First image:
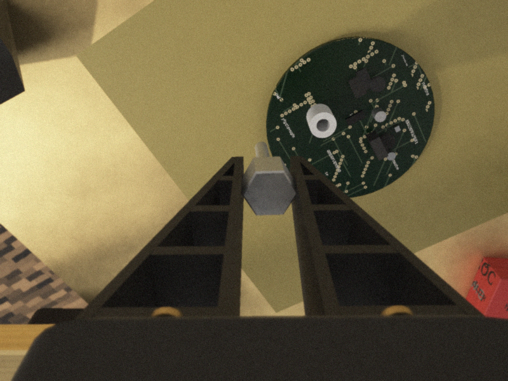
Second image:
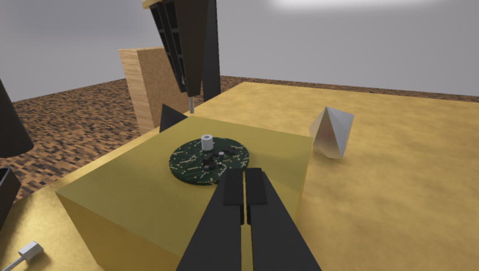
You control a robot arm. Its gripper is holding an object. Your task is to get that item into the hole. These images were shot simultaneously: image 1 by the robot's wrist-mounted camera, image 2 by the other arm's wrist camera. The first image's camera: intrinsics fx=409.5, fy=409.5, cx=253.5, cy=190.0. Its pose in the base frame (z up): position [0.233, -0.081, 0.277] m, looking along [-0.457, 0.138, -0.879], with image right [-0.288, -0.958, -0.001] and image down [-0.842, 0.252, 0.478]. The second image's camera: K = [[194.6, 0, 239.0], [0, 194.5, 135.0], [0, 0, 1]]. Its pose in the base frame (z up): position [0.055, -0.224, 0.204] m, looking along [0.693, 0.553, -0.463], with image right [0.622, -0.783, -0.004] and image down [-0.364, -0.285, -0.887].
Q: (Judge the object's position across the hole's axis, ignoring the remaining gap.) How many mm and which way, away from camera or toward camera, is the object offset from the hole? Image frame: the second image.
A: 23.5 mm away from the camera.
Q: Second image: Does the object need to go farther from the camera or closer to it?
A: Closer to the camera, by 23.5 mm.
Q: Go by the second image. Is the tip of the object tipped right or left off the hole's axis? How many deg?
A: left, 5°
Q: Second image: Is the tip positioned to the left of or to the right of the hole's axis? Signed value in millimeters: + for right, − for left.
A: -12.1
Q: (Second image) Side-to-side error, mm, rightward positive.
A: -12.1 mm
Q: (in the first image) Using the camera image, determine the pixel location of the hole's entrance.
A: (323, 125)
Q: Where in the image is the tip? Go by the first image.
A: (261, 147)
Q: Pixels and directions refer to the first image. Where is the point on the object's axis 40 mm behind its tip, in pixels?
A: (269, 190)
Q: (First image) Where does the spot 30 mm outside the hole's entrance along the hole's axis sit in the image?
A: (335, 153)
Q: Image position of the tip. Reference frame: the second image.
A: (192, 113)
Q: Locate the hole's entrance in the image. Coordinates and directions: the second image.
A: (206, 137)
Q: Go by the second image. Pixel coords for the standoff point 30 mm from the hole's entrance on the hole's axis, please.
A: (204, 108)
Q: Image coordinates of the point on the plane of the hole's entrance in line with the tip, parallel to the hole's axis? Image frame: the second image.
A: (193, 128)
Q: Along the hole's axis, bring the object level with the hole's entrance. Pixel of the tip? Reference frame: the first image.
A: (260, 130)
